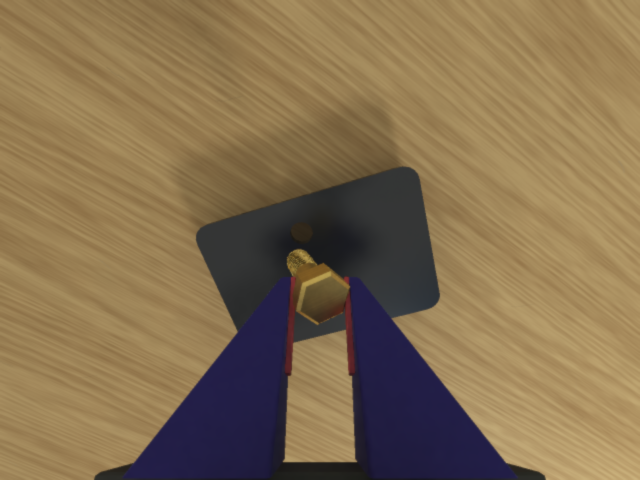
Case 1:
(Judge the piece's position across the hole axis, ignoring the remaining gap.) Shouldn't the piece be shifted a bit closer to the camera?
Yes
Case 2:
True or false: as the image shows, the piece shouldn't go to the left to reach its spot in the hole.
False
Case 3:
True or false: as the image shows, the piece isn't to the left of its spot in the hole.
True
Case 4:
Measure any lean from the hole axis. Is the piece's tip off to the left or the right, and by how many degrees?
The left, 18°
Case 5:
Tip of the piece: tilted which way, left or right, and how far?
18° to the left
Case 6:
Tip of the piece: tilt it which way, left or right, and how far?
18° to the right
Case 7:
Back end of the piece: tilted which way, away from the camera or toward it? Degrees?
Toward the camera, 5°
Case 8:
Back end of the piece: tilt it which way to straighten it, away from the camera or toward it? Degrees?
Away from the camera, 5°
